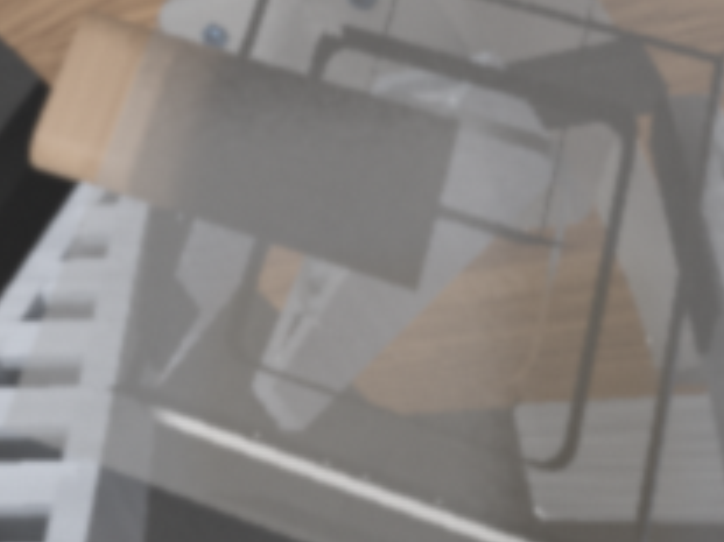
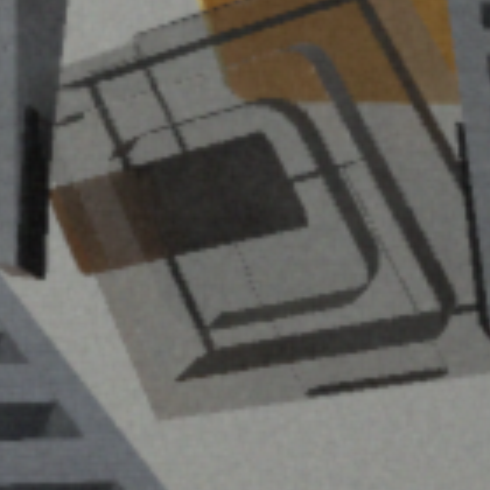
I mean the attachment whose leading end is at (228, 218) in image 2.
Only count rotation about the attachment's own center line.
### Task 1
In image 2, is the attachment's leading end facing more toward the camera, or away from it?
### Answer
Toward

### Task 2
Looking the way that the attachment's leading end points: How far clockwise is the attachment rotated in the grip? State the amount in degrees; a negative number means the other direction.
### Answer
+19

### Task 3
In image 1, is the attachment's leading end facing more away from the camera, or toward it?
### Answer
Away

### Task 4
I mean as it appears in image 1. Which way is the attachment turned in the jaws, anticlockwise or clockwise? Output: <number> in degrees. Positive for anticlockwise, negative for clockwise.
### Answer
-19
